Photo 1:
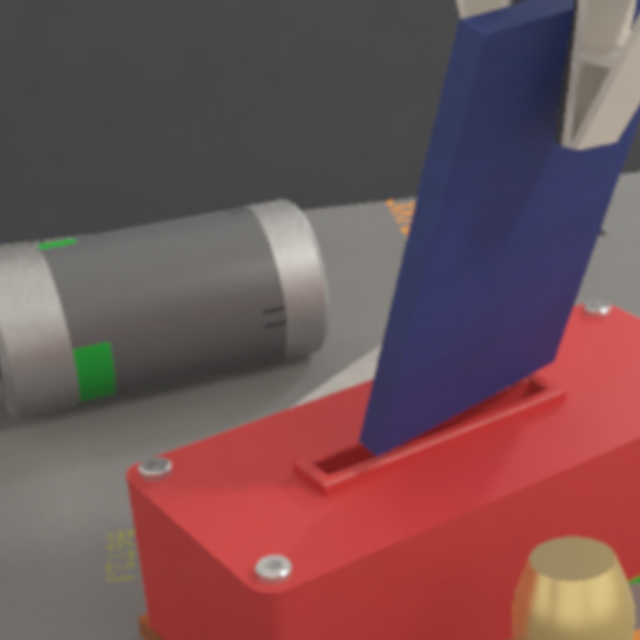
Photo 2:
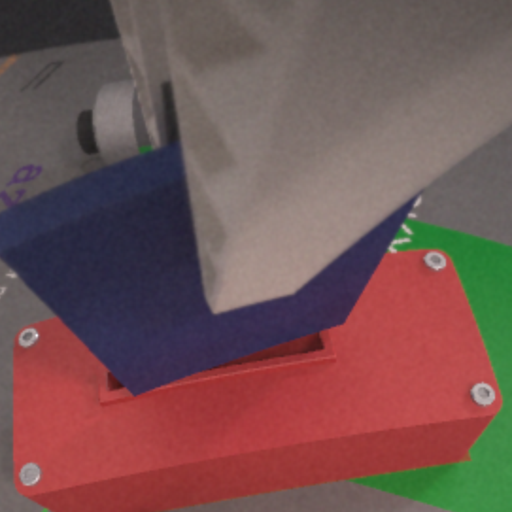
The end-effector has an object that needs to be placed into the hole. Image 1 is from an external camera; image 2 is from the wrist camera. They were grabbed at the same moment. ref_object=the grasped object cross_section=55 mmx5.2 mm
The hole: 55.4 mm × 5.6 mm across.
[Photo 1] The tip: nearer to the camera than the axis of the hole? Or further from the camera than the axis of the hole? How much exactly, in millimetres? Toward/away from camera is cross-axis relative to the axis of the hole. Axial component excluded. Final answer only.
3.7 mm further
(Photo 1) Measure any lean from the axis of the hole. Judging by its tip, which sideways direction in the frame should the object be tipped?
Right
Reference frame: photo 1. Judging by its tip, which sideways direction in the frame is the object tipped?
Left
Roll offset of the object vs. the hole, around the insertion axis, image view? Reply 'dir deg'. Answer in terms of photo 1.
ccw 11
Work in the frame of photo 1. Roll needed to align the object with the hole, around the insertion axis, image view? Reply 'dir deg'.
cw 11
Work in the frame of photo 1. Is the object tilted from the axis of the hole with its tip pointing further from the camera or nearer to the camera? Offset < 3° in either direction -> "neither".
Further
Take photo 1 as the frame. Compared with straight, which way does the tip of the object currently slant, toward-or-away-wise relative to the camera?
Away from the camera
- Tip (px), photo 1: (461,400)
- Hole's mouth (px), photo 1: (435,423)
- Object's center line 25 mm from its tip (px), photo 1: (492,298)
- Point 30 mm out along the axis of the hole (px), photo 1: (434,284)
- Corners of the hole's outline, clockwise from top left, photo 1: (312,461), (530,378), (547,388), (328,474)
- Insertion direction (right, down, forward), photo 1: [0.00, 0.80, 0.60]
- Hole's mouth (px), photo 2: (212,358)
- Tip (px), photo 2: (236,348)
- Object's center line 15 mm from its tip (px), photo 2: (236,329)
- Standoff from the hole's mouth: 3.3 mm
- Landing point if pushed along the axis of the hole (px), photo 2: (237,354)
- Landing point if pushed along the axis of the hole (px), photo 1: (461,414)
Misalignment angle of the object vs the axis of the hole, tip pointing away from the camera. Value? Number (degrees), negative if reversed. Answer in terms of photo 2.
16
